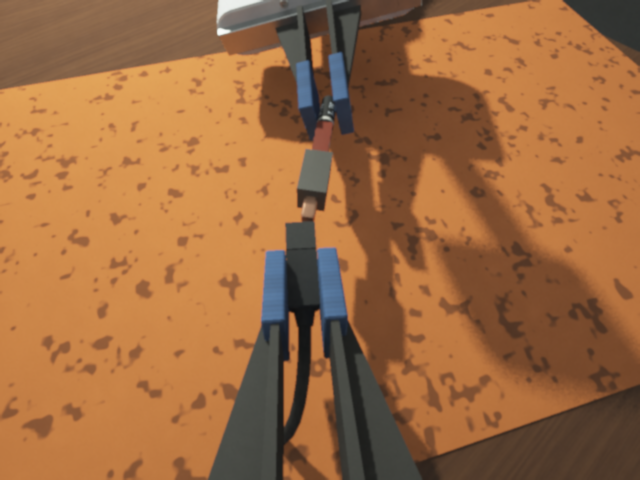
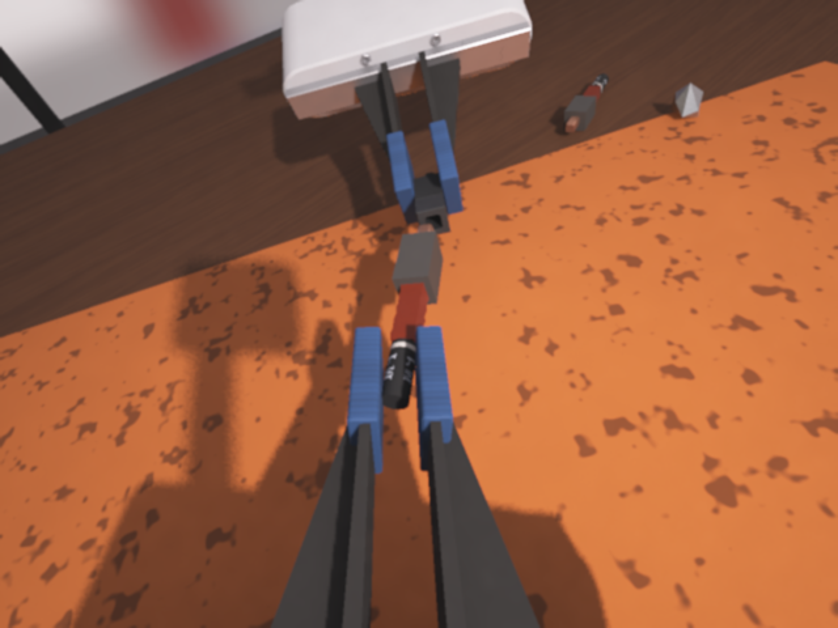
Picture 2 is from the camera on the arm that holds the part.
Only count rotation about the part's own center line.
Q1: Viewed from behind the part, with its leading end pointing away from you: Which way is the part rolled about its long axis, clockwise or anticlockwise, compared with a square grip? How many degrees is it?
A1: Anticlockwise, 16°

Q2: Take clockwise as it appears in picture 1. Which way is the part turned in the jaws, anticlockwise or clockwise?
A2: Clockwise
